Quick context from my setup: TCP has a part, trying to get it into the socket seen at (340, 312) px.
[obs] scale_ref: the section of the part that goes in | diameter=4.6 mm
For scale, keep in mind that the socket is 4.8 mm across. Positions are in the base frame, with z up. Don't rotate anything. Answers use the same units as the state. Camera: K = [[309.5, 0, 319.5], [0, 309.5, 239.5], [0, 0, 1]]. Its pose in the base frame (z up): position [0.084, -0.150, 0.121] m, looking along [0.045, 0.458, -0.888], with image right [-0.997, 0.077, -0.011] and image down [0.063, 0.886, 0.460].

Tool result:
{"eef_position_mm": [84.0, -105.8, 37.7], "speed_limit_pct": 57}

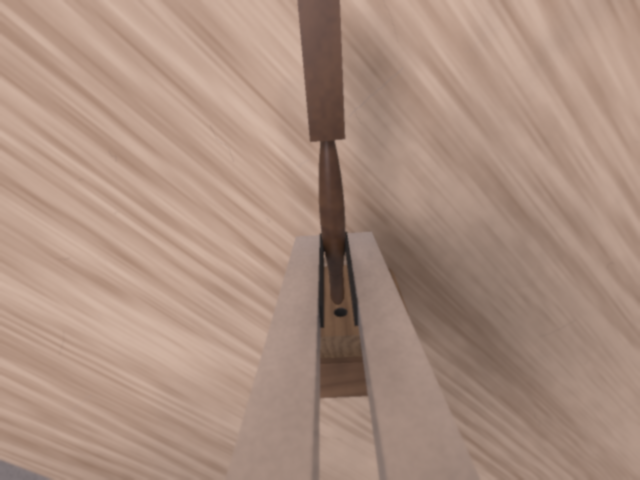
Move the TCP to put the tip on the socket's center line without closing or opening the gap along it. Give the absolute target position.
[83.2, -105.8, 30.5]
